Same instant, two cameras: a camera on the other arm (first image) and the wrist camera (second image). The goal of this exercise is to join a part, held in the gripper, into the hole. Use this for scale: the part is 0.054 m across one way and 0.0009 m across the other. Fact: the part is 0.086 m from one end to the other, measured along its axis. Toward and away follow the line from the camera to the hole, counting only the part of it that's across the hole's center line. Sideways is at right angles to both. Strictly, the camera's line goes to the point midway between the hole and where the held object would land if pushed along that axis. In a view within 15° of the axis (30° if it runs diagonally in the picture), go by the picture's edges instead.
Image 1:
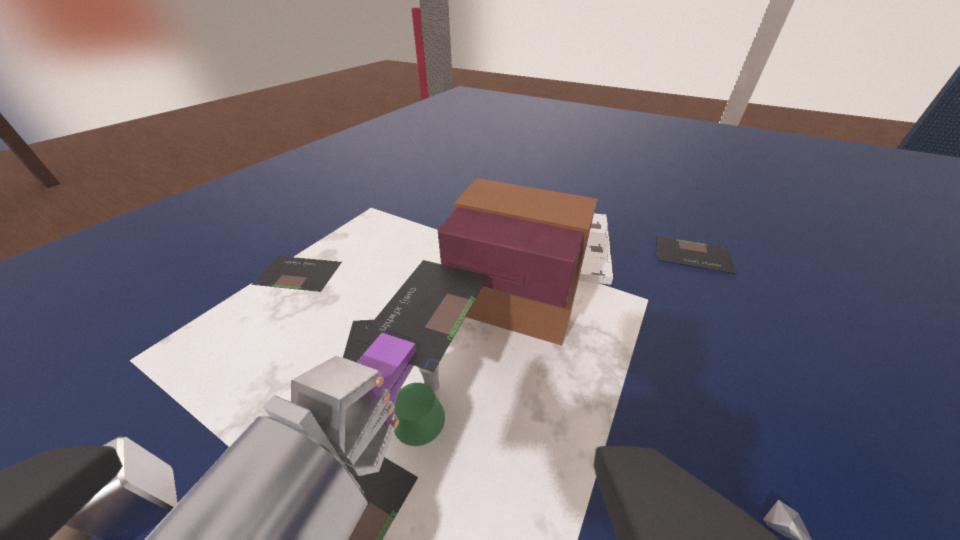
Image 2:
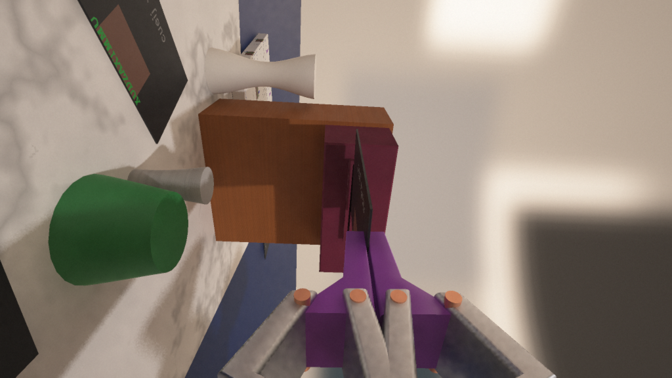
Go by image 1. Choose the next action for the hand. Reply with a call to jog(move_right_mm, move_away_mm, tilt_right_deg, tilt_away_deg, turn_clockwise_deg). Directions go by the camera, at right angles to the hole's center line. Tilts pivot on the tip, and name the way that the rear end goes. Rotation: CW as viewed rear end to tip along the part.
jog(20.5, -9.8, 0, -1, 1)
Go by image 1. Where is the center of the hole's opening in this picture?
(484, 273)
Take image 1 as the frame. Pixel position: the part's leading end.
(454, 267)
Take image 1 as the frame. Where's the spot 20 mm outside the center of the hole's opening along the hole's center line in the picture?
(473, 290)
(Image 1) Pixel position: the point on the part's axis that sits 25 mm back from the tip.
(439, 289)
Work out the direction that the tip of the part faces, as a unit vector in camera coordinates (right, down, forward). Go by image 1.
[0.37, -0.61, 0.70]
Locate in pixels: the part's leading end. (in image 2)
(354, 172)
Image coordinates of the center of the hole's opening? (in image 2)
(350, 203)
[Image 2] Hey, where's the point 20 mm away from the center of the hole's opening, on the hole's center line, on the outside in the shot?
(352, 221)
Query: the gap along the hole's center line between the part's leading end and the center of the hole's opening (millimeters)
2.4
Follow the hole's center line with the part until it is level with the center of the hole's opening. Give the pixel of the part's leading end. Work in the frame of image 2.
(353, 171)
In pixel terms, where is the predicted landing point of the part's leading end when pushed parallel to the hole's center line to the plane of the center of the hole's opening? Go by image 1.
(456, 265)
